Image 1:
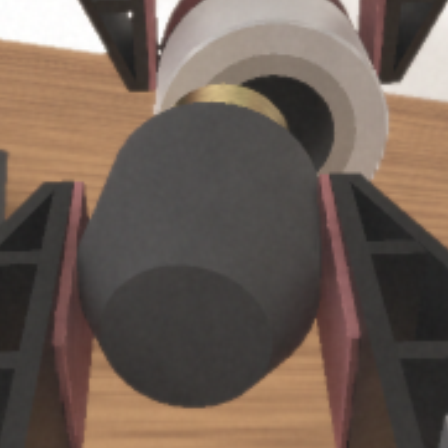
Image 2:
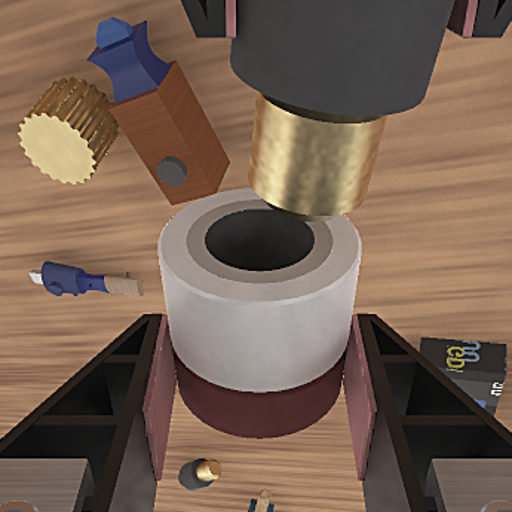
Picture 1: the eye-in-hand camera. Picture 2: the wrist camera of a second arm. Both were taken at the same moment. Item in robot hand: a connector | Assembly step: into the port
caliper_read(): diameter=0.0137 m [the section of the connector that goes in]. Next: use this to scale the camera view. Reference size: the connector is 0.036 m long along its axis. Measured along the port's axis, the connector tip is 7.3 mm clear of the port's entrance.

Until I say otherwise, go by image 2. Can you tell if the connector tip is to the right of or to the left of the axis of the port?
Right

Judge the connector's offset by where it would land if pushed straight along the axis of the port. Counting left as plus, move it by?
5.3 mm

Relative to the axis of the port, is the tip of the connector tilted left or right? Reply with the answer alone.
Left

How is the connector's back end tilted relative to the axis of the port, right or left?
Right

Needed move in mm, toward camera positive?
-2.7 mm

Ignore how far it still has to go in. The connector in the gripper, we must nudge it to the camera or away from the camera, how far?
Away from the camera, 2.7 mm.
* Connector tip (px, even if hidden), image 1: (226, 139)
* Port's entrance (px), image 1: (270, 135)
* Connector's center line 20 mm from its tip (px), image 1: (206, 235)
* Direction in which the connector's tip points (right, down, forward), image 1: [0.13, -0.51, 0.85]
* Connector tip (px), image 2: (304, 199)
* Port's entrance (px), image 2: (259, 238)
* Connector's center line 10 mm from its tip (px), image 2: (320, 113)
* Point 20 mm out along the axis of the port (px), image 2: (259, 74)
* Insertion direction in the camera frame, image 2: [0.00, 0.69, 0.73]
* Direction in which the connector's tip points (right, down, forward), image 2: [-0.12, 0.69, 0.72]
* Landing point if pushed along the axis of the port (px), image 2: (301, 251)
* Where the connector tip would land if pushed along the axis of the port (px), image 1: (223, 112)
